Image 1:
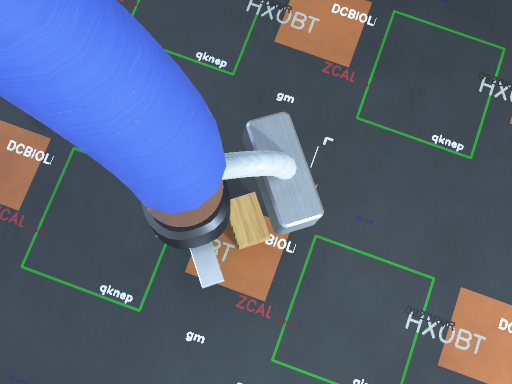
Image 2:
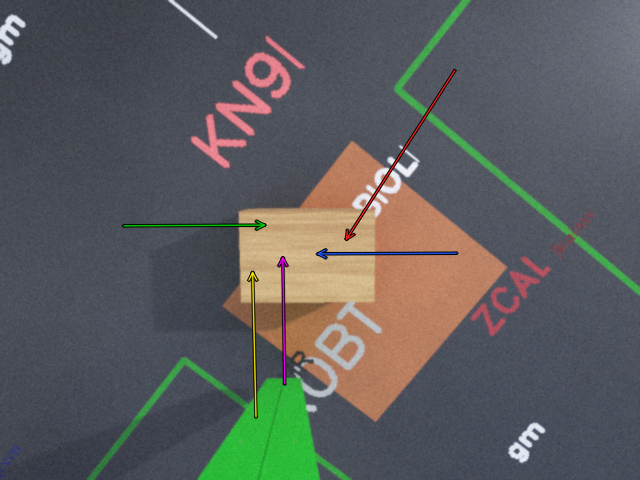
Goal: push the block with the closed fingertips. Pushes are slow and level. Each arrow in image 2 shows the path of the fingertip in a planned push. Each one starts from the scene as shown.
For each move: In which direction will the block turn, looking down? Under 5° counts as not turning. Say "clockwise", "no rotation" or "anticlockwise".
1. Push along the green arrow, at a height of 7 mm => clockwise
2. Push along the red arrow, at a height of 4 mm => clockwise
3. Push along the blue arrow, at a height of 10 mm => no rotation
